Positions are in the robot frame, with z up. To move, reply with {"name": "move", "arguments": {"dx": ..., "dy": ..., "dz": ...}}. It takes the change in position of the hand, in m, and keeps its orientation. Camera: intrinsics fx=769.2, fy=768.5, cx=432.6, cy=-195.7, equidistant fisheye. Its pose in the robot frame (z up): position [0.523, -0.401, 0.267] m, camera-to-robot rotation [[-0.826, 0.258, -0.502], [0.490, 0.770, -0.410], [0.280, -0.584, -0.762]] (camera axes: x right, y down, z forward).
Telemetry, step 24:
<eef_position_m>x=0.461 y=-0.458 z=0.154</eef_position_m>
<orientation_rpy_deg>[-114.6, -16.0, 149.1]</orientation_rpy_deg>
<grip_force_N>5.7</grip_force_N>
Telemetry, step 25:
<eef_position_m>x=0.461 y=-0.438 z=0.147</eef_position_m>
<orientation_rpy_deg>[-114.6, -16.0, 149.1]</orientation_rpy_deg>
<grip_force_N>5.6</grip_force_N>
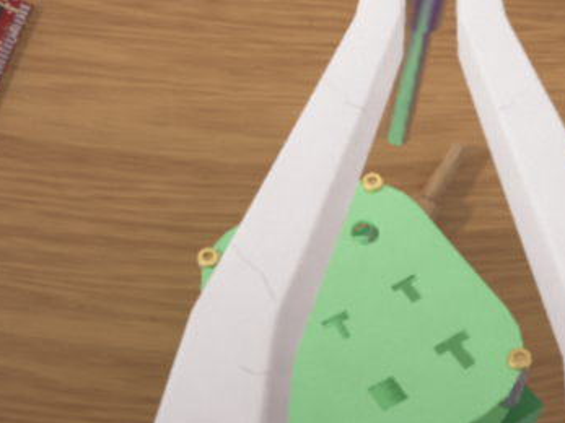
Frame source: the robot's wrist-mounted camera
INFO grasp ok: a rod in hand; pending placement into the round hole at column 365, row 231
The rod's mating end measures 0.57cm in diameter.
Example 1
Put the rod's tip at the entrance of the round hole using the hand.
{"name": "move", "arguments": {"dx": 0.014, "dy": 0.016, "dz": -0.012}}
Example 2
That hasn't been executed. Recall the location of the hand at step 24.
x=0.461 y=-0.458 z=0.154
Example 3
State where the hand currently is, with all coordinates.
x=0.461 y=-0.438 z=0.147
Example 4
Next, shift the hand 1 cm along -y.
{"name": "move", "arguments": {"dx": 0.000, "dy": -0.010, "dz": 0.000}}
